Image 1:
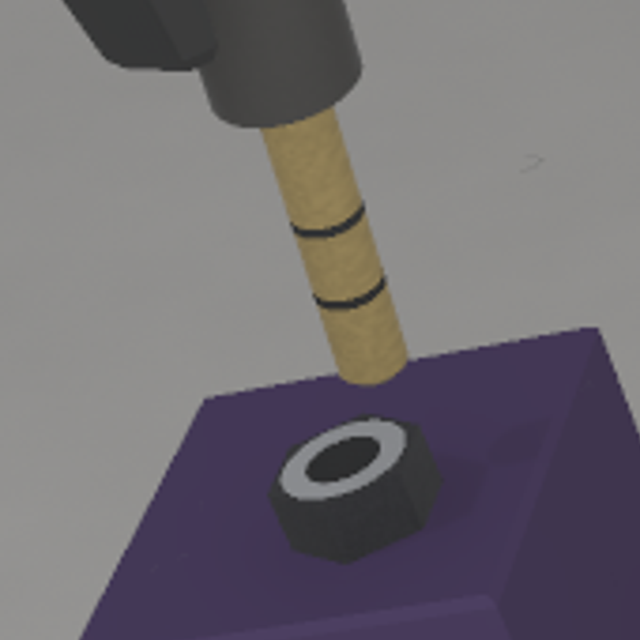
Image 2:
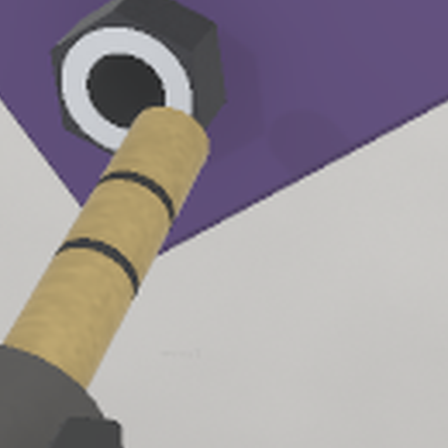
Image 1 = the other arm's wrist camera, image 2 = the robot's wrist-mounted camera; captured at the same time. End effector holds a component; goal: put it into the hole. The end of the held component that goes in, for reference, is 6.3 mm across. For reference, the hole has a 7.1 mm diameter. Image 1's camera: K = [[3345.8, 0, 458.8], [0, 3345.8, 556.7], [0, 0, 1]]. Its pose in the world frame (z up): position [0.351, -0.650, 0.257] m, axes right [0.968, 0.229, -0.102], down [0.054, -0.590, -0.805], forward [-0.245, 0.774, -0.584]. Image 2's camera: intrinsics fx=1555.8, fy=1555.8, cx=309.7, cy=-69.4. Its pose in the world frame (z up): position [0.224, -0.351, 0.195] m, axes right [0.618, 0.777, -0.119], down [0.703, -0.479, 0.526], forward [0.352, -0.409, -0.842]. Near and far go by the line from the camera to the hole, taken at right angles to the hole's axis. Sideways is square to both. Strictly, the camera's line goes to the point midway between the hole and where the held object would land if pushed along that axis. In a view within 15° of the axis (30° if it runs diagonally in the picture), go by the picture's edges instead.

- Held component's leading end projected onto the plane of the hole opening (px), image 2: (197, 102)
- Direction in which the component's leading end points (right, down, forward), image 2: [0.26, -0.49, 0.83]
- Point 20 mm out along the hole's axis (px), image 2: (21, 211)
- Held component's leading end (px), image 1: (375, 369)
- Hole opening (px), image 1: (343, 459)
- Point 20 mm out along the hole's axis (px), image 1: (258, 266)
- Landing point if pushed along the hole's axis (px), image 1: (397, 420)
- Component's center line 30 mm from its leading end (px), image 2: (15, 418)
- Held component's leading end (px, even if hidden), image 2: (174, 132)
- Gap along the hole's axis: 5 mm
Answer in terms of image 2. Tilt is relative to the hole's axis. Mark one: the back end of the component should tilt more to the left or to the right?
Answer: left
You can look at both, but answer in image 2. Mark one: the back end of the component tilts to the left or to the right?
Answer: right
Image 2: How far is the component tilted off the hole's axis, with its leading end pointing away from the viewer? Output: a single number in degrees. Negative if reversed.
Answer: -8
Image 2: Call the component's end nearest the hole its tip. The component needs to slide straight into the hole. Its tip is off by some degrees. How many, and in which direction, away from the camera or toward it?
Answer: 8 degrees, toward the camera.
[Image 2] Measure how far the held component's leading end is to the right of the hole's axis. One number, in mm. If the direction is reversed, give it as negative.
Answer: 5
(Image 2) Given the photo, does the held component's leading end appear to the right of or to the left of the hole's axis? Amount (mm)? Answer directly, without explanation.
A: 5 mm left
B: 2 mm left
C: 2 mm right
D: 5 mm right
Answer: D
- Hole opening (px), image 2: (126, 91)
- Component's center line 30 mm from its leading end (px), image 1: (285, 82)
